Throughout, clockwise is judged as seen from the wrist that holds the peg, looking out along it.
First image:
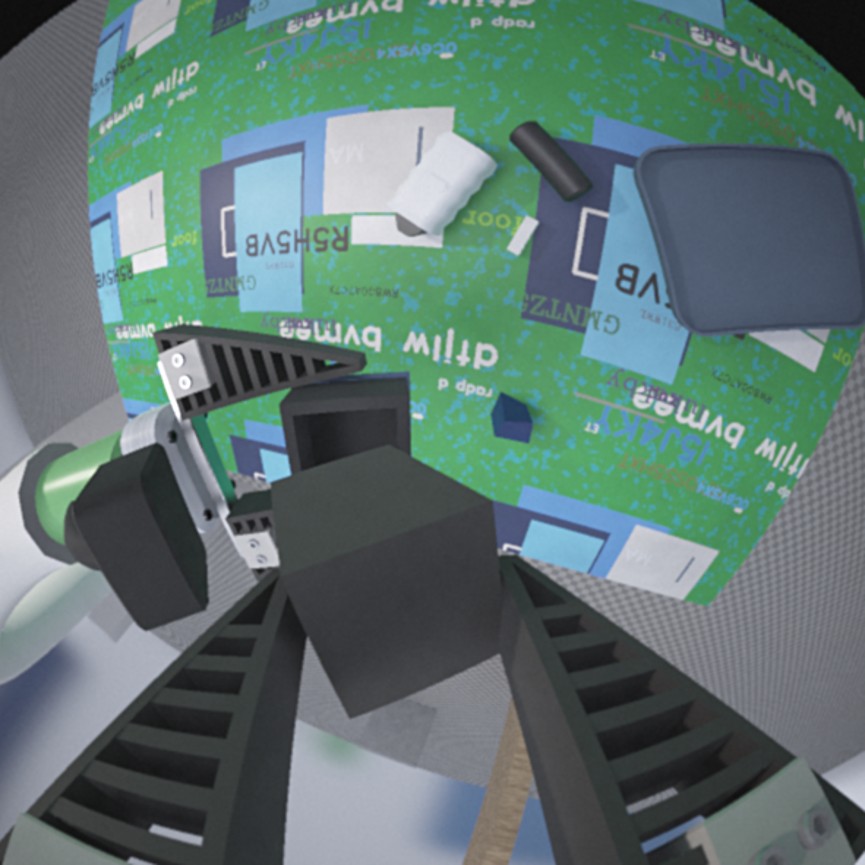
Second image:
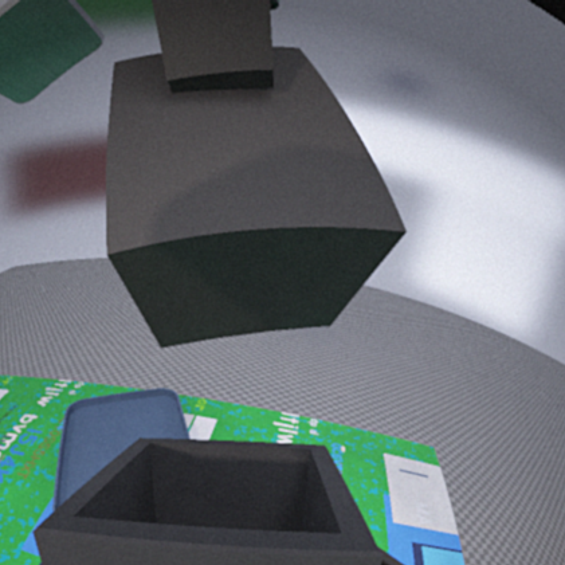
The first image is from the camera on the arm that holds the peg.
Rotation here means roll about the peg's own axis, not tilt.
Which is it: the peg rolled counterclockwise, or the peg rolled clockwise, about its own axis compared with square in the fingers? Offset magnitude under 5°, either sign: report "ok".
counterclockwise
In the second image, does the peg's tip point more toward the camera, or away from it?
toward
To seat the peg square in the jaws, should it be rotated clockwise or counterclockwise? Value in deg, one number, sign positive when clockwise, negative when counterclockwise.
10
